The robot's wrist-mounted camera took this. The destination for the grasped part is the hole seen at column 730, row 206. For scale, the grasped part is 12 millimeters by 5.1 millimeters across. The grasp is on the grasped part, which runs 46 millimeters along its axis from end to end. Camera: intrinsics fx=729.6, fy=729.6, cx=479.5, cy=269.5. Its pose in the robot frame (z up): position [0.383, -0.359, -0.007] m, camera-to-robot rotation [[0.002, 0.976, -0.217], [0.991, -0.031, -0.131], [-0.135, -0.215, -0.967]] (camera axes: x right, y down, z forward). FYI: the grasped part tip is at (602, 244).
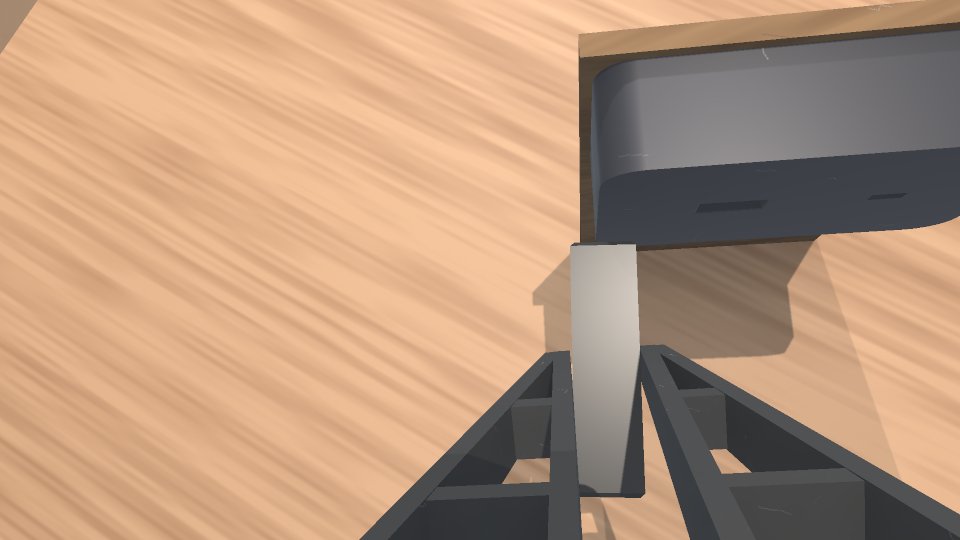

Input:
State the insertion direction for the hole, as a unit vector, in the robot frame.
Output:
[-1.00, -0.03, 0.00]
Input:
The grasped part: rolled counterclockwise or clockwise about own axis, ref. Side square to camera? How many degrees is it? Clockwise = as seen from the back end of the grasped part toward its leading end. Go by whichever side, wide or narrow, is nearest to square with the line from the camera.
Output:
2° clockwise
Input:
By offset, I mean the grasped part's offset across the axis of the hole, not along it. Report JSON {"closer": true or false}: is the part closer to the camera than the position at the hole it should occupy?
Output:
{"closer": true}
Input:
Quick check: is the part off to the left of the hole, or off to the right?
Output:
It's off to the left.
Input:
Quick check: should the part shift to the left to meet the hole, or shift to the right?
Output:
It should shift to the right.
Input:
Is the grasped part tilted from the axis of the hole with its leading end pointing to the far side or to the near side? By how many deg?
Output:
0°
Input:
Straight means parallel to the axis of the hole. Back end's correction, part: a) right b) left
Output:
a
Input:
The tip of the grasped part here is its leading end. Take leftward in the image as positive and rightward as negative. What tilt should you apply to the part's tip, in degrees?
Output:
2°
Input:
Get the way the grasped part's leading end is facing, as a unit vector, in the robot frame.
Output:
[-1.00, 0.01, 0.01]
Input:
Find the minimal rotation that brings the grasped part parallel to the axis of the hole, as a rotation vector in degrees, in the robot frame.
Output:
[0, -1, 2]
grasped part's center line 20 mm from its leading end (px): (605, 350)
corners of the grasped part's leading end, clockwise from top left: (574, 242), (631, 241), (629, 245), (574, 247)
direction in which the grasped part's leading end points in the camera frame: [0.01, -0.98, 0.20]
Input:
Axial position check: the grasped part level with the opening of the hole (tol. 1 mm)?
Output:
no
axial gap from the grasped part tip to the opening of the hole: 9.4 mm
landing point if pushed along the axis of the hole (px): (599, 196)
